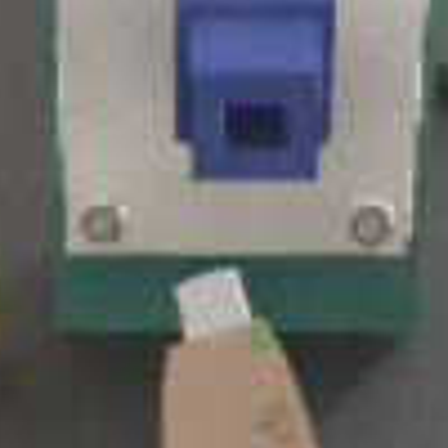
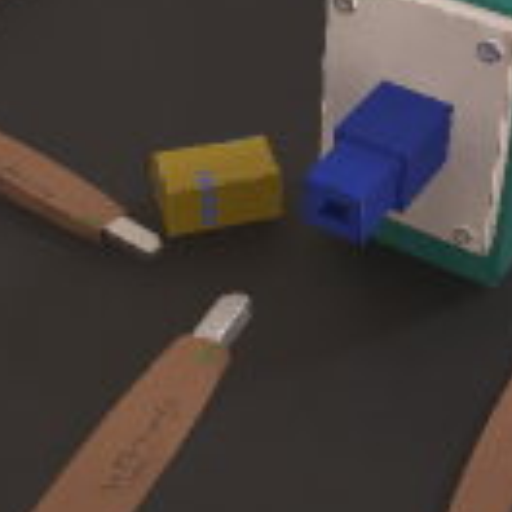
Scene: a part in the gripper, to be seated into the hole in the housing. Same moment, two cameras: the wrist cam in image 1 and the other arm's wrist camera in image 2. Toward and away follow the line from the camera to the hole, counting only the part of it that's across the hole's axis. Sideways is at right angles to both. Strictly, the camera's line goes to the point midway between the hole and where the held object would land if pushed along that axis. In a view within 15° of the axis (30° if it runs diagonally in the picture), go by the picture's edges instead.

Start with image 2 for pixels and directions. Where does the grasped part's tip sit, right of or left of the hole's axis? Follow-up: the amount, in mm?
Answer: 2 mm left

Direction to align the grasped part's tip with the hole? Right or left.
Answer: right

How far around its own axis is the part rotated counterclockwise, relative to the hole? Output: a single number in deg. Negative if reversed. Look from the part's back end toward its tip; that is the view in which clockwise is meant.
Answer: +17

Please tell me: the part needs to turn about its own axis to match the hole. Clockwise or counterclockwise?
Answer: clockwise

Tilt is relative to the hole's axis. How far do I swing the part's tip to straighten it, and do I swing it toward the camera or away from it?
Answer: 3°, toward the camera

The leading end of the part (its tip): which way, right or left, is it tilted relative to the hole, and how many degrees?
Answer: Left, 4°

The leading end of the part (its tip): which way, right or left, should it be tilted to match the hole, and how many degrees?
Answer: Right, 4°

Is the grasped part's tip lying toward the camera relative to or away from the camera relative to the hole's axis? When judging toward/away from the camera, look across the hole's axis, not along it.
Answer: away

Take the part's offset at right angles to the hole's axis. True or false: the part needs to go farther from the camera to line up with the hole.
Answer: False
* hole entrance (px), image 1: (254, 128)
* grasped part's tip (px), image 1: (209, 285)
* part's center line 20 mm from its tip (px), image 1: (227, 375)
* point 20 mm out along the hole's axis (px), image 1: (255, 202)
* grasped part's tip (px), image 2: (241, 298)
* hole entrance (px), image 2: (332, 211)
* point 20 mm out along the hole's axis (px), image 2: (284, 264)
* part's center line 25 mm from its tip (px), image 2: (181, 379)
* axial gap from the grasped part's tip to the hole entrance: 29 mm
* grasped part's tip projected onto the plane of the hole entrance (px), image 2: (313, 220)
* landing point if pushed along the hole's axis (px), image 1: (212, 171)

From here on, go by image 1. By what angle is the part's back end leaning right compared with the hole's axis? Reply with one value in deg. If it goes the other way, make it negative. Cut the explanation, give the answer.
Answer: +6

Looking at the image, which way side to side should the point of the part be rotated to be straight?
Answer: Right
